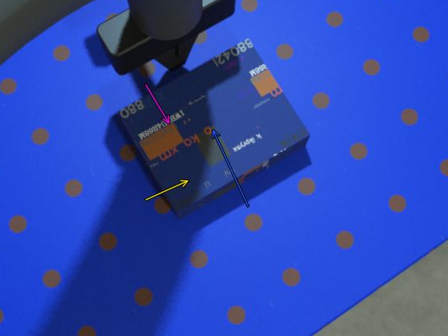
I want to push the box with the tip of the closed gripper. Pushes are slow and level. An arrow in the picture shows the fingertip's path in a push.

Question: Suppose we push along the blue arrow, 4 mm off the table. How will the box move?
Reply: It slides along with almost no turn.
